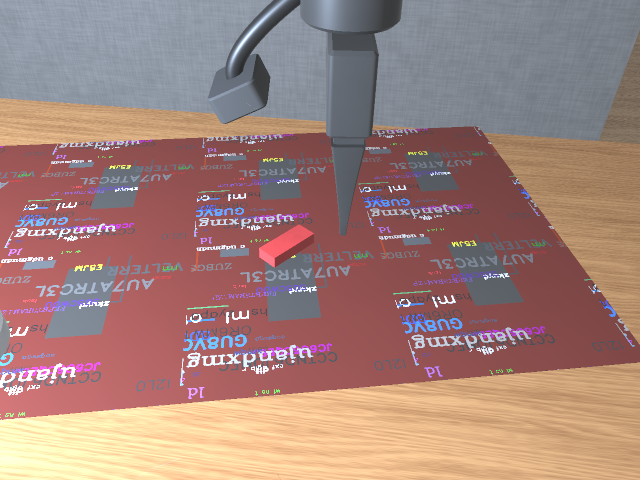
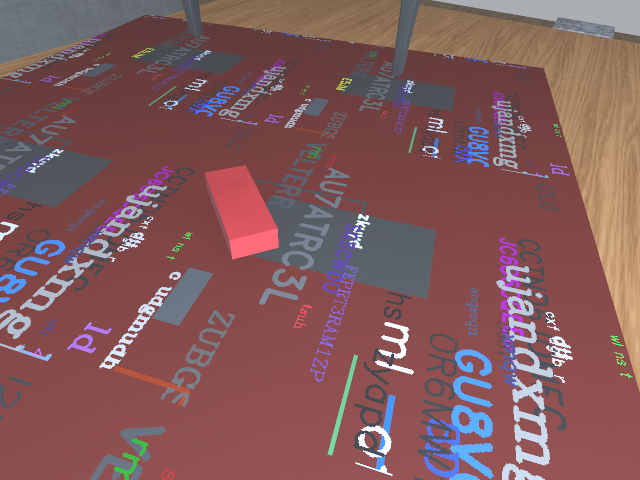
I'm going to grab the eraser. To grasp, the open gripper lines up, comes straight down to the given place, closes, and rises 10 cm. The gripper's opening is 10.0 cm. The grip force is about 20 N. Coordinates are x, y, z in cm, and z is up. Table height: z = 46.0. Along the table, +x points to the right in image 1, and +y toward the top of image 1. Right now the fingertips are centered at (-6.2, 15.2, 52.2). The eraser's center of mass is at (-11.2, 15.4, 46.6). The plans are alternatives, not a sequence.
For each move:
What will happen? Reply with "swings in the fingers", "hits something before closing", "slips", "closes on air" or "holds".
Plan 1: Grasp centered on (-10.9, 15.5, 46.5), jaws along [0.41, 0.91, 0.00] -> holds
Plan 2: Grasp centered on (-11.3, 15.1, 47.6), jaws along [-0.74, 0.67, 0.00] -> closes on air
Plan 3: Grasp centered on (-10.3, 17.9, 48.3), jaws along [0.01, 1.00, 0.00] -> closes on air
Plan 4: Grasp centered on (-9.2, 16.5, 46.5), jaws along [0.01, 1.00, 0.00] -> slips
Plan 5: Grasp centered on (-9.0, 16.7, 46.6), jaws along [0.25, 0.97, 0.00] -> slips
